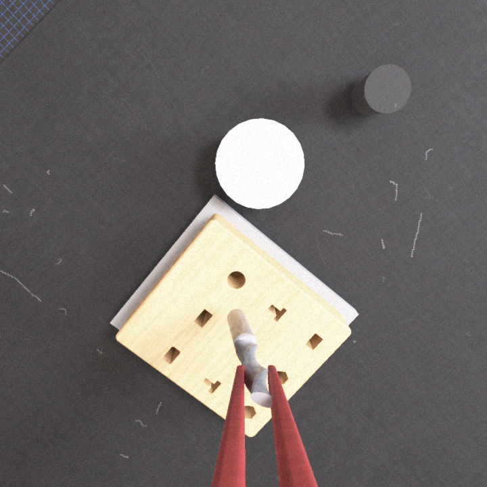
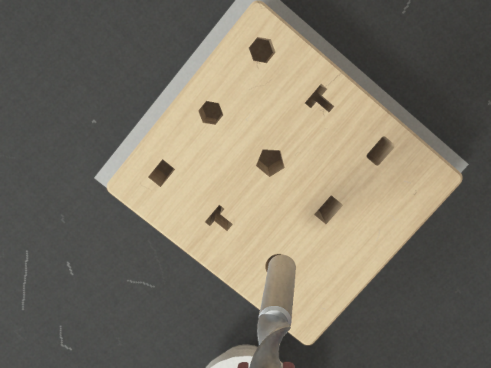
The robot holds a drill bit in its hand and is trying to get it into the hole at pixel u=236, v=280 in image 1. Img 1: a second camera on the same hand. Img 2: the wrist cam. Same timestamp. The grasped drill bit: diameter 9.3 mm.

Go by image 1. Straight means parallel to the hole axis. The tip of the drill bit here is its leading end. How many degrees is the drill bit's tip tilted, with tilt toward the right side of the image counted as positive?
-6°
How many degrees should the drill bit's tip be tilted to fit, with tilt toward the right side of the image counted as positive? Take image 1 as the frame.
6°
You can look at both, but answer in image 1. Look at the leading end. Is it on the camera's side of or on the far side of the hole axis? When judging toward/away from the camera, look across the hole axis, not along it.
far side
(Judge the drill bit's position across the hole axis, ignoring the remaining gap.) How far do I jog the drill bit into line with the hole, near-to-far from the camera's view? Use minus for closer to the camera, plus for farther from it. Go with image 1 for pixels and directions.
-10 mm
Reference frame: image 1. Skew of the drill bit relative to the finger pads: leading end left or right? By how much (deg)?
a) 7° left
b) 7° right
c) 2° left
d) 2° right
a
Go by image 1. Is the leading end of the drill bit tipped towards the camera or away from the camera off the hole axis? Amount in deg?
away, 6°
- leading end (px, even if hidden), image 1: (236, 317)
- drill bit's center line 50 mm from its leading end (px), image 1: (249, 356)
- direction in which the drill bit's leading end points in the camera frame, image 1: [-0.11, -0.12, 0.99]
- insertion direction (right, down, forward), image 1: [0.00, -0.22, 0.98]
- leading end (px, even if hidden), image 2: (282, 266)
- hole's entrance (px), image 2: (278, 266)
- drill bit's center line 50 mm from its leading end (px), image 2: (271, 345)
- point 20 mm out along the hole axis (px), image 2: (281, 285)
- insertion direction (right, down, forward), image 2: [0.00, -0.20, 0.98]
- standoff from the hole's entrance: 29 mm
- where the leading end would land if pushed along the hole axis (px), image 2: (278, 241)
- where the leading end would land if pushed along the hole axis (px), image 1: (237, 297)
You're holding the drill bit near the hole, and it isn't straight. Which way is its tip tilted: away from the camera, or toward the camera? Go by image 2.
toward
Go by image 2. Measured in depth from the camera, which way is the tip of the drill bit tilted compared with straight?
Toward the camera
